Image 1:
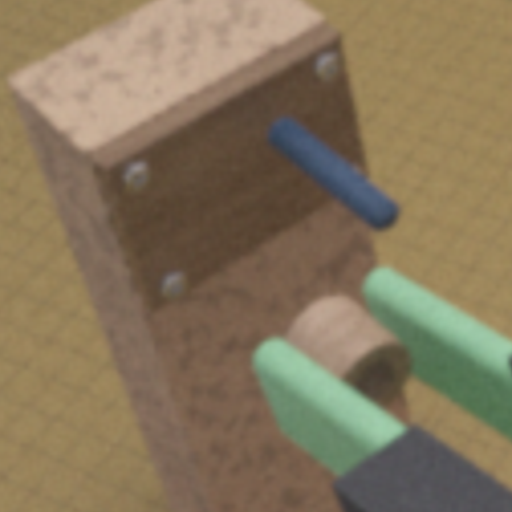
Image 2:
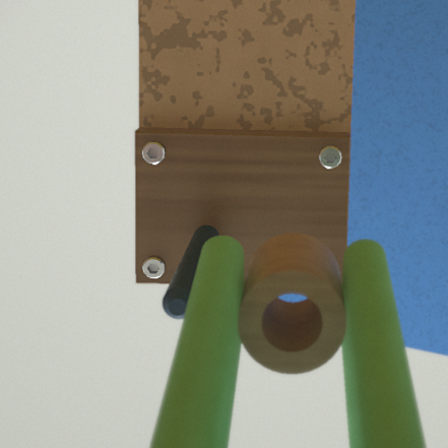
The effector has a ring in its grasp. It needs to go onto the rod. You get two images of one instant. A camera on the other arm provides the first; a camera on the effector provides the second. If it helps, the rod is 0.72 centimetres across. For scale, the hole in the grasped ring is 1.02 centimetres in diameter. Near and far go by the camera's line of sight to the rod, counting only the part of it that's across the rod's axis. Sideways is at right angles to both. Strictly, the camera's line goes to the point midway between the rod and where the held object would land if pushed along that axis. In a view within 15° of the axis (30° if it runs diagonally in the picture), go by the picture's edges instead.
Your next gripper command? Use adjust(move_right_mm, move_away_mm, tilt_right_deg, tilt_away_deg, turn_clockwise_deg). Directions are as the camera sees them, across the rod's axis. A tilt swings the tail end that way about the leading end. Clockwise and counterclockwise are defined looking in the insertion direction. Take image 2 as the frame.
adjust(-21.1, 14.6, 0, 0, 0)
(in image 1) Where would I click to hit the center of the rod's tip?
(390, 221)
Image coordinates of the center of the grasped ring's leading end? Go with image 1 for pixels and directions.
(320, 334)
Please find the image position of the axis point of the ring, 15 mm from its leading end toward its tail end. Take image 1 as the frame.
(366, 376)
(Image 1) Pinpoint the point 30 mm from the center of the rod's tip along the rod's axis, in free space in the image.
(486, 299)
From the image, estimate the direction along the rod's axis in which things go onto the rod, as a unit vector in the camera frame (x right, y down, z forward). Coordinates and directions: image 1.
[-0.67, -0.47, 0.57]
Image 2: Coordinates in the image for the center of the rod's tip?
(177, 307)
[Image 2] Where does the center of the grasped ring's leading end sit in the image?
(293, 277)
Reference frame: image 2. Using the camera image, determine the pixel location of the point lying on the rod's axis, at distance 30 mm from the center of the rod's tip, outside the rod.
(137, 401)
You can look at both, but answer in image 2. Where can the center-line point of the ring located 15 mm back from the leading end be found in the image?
(292, 316)
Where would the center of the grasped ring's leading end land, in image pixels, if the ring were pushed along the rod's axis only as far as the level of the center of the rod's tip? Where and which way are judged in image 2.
(293, 263)
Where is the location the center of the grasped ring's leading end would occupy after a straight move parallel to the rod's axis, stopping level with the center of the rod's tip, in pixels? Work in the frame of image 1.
(302, 317)
